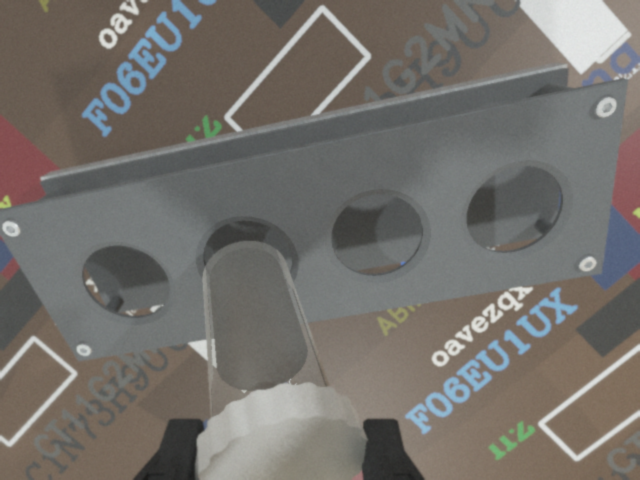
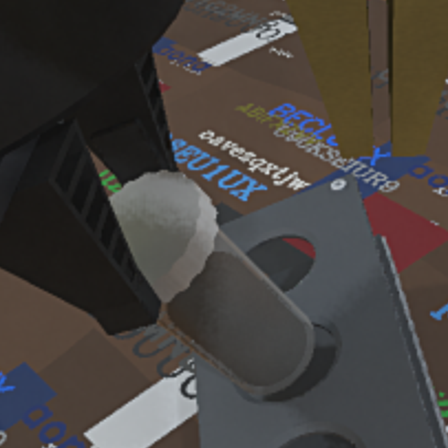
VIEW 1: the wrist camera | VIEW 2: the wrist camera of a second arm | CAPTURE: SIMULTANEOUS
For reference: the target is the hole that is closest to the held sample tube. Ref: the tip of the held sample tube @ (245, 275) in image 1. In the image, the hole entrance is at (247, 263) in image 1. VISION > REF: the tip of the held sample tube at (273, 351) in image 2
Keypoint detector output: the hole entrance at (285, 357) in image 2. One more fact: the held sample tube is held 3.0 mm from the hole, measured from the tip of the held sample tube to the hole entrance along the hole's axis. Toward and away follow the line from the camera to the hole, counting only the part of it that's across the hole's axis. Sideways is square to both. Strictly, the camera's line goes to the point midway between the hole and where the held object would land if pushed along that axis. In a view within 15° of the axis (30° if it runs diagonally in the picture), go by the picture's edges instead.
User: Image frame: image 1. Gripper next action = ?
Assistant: Swing the held sample tube's rear end 15 degrees to the left, pivoting on its tip. Shift the held sample tube 2.3 mm nearer to the camera. Then guide it straight in.
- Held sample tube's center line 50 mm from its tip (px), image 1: (275, 420)
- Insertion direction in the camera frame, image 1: [0.00, -0.47, 0.88]
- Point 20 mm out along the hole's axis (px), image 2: (255, 306)
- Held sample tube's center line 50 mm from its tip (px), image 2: (166, 256)
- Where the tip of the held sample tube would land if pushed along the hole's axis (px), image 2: (277, 358)
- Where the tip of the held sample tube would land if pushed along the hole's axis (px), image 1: (247, 269)
